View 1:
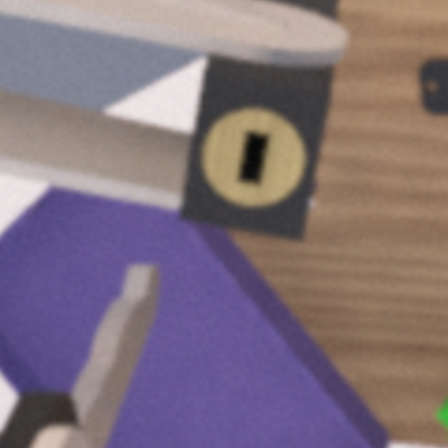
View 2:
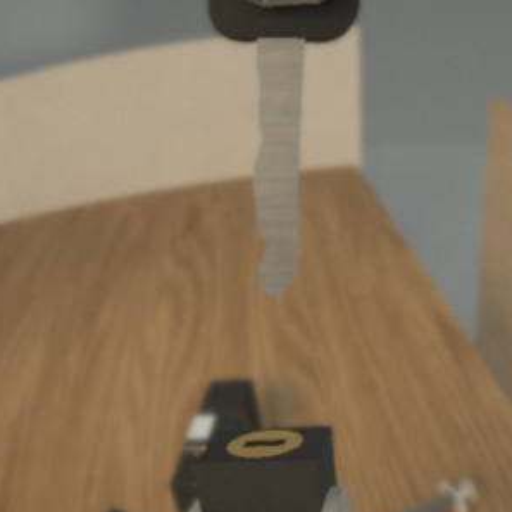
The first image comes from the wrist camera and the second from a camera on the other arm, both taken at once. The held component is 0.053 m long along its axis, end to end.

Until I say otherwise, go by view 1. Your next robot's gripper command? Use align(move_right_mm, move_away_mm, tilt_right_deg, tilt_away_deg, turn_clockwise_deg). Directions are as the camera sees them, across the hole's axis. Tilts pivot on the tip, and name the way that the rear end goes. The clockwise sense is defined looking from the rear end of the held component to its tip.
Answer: align(7.8, -6.9, 2, -5, 14)
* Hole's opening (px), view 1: (253, 158)
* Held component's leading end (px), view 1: (148, 272)
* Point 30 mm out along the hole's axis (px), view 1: (231, 259)
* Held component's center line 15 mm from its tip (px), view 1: (116, 347)
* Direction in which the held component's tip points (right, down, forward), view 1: [0.07, -0.47, 0.88]
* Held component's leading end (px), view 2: (274, 295)
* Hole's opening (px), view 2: (264, 443)
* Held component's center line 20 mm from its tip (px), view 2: (276, 143)
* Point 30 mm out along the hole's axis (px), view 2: (244, 248)
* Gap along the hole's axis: 23.7 mm
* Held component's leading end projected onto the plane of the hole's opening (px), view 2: (291, 462)
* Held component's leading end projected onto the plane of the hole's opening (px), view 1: (176, 191)
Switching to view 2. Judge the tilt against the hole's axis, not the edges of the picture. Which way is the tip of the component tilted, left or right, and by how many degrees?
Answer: Left, 4 degrees
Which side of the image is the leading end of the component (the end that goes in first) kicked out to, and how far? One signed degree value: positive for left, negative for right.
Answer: 4°
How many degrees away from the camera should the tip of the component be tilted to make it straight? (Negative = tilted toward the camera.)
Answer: -4°
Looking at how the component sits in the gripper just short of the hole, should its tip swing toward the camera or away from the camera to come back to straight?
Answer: Its tip should swing 4° toward the camera.
